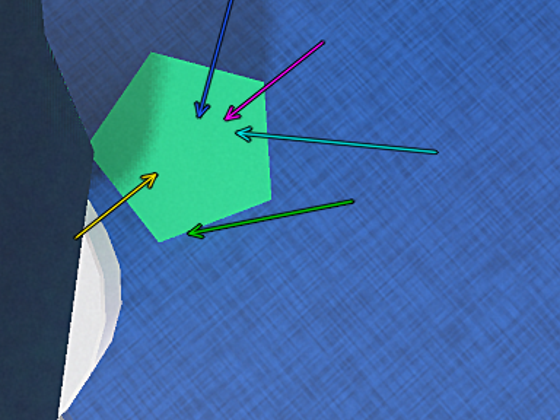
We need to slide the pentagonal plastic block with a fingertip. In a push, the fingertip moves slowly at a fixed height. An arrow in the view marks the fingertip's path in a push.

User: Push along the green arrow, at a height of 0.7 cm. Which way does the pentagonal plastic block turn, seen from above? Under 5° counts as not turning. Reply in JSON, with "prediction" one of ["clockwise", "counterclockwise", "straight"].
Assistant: {"prediction": "clockwise"}
